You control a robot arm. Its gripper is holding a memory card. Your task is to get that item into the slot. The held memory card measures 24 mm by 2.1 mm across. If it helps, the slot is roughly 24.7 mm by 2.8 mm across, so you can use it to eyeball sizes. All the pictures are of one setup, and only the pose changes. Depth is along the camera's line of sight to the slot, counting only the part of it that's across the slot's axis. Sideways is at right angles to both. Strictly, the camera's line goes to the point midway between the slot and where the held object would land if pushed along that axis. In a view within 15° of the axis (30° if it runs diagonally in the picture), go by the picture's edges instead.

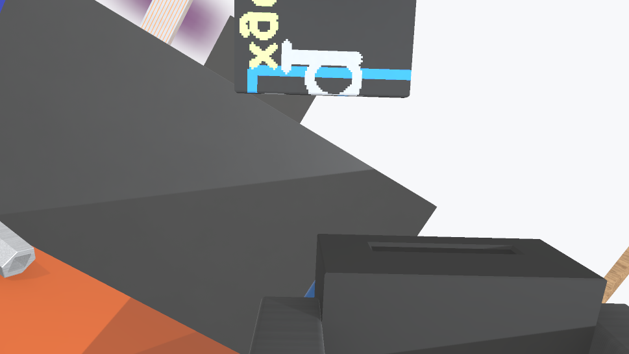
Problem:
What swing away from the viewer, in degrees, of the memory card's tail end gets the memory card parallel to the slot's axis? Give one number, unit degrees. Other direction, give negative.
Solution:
-5
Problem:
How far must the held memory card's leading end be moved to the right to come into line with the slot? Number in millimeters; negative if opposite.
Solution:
20
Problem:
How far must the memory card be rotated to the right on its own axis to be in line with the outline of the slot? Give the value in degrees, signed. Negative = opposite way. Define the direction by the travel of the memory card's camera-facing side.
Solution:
-1
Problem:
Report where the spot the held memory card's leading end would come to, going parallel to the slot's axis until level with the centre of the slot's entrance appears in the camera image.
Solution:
[314, 260]
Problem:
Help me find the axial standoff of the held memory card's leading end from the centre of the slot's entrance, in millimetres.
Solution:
25 mm

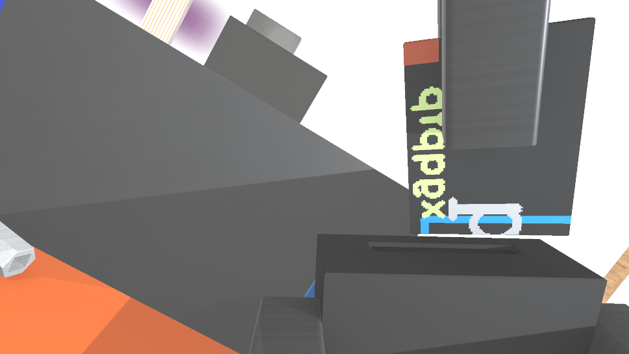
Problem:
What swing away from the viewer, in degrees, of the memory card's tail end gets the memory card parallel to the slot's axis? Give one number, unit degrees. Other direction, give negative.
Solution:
10
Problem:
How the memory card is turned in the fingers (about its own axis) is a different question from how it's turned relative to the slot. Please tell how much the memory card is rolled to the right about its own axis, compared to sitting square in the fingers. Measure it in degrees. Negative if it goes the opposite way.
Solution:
0
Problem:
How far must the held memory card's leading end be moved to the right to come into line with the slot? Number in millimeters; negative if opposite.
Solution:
-6
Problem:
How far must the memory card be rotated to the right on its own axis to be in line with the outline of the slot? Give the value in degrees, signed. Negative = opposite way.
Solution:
18
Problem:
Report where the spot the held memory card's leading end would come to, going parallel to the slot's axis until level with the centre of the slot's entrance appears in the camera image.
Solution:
[481, 249]
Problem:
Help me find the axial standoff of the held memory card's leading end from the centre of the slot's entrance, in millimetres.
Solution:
3 mm

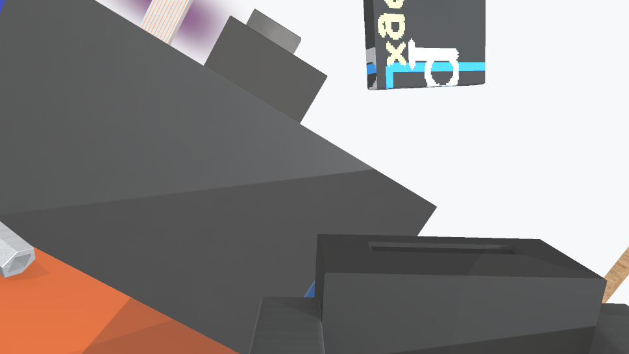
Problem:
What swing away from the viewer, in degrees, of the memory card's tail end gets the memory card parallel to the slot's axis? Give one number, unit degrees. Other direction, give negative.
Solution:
-2
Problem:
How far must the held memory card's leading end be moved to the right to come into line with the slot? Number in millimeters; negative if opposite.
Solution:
5
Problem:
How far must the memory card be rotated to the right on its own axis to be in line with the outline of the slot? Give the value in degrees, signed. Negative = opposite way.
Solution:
-28
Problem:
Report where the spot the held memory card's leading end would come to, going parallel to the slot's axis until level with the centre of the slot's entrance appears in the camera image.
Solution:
[413, 242]
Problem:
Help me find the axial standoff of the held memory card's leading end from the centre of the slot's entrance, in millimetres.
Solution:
27 mm

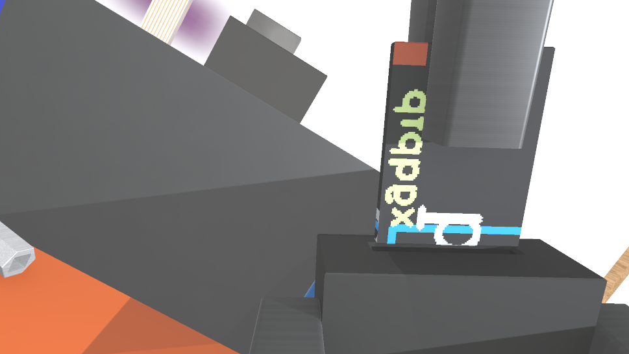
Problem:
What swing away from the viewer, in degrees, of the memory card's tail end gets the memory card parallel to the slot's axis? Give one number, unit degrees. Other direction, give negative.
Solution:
0
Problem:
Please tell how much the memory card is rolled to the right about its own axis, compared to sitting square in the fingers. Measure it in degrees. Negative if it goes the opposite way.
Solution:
0
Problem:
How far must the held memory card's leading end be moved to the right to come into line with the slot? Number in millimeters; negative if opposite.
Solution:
0
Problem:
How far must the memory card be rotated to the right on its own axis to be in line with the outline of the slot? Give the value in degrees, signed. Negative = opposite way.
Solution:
0
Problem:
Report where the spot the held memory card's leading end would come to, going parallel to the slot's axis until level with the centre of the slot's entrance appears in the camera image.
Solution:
[444, 248]
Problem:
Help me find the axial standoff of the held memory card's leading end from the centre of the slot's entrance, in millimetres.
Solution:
1 mm

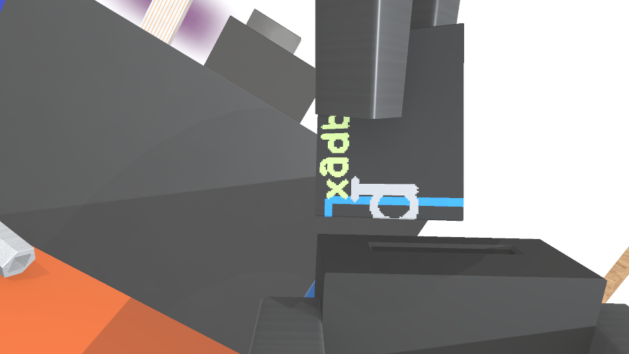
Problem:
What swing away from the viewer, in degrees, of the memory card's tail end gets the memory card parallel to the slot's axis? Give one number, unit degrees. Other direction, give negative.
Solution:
-18
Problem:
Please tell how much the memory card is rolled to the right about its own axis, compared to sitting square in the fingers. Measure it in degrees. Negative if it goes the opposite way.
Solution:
24
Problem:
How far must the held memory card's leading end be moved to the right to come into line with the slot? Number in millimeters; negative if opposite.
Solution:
10
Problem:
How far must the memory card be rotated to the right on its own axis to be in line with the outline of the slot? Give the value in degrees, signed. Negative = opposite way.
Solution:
19
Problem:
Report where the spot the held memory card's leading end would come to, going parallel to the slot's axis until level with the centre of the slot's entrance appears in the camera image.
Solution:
[382, 246]
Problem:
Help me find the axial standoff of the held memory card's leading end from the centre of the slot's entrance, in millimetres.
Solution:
5 mm
